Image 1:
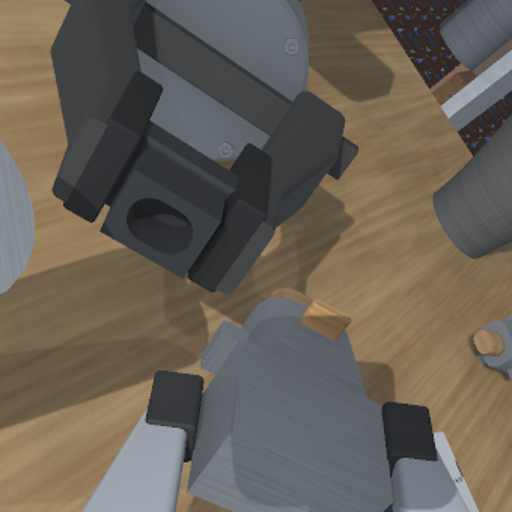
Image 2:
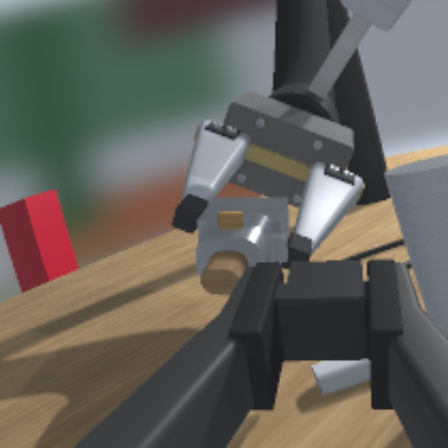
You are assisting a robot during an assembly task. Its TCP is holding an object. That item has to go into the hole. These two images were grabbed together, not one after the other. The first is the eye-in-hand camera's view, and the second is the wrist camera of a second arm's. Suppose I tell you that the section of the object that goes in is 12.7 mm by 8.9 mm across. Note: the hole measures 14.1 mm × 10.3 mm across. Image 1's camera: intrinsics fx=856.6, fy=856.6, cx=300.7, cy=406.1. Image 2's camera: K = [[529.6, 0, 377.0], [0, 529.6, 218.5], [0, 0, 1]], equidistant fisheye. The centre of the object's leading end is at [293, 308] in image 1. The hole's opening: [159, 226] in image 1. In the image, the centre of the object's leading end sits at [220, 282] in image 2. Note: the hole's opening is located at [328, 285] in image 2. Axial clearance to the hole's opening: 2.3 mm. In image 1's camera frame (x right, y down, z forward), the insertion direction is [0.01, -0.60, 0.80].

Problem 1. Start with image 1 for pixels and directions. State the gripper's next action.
Swing the object's tail end 2° toward the camera, pivoting on its tip. Turn it 3° clockwise, as seen from its tail end. Move the object 30.2 mm left and 12.3 mm toward the camera. Then guide it straight in.
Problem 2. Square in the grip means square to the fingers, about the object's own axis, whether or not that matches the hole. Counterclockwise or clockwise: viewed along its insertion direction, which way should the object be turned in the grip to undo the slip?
It should be turned counterclockwise in the grip.
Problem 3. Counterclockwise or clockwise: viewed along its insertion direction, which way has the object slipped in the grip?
It has slipped clockwise in the grip.
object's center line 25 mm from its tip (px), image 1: [292, 378]
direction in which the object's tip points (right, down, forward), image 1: [0.00, -0.63, 0.78]
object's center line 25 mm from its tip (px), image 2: [235, 248]
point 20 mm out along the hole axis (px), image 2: [332, 255]
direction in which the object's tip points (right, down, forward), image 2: [0.05, 0.35, -0.94]
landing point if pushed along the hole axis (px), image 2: [218, 286]
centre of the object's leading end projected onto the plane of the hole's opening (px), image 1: [293, 303]
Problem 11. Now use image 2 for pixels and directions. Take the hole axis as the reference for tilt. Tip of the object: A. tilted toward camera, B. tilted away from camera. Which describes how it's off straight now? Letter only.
A
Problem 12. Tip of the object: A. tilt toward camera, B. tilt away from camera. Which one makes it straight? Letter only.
B
